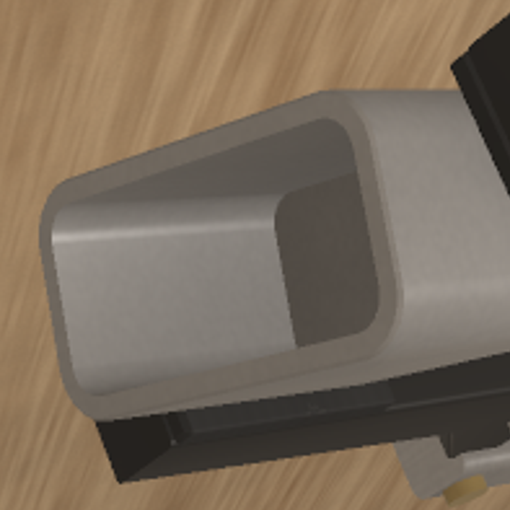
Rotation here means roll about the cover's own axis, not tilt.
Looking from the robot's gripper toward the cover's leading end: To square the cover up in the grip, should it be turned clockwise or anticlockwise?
Clockwise
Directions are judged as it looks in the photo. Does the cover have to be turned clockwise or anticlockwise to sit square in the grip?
Anticlockwise
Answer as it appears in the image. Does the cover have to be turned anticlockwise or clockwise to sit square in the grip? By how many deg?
17° anticlockwise
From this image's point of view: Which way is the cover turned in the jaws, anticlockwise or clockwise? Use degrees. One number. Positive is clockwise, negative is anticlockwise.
17
